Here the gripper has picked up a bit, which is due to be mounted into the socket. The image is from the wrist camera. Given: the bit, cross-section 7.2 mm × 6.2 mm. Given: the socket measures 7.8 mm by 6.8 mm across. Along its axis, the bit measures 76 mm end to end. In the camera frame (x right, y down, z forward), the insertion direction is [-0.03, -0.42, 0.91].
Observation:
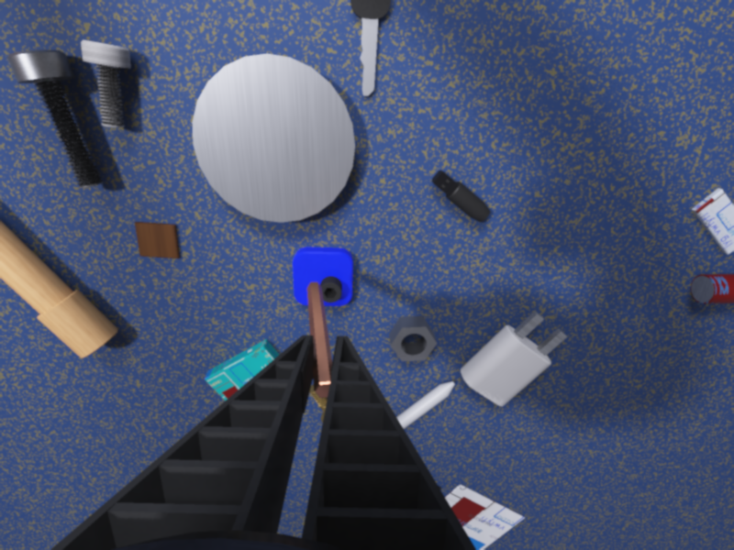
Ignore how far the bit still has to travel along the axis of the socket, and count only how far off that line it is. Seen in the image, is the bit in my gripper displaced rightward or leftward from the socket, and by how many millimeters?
Leftward, 9 mm

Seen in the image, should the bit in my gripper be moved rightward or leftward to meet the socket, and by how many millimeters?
Rightward, 9 mm

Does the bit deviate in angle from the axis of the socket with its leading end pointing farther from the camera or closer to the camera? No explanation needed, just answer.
Farther

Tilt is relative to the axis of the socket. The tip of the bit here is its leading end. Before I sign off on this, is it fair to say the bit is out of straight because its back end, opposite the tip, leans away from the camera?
No

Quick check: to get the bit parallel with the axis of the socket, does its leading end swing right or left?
Right

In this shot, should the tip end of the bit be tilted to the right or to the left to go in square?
It should be tilted to the right.

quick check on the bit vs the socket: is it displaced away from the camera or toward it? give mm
toward the camera, 18 mm

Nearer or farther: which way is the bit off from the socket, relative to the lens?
Nearer
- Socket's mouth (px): (330, 293)
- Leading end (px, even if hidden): (314, 287)
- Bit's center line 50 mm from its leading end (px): (320, 344)
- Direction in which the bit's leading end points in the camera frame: [-0.16, -0.41, 0.90]
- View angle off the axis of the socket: 28°
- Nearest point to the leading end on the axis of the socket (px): (326, 320)
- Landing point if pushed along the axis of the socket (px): (319, 262)
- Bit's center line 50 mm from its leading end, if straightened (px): (302, 346)
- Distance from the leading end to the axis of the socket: 20 mm
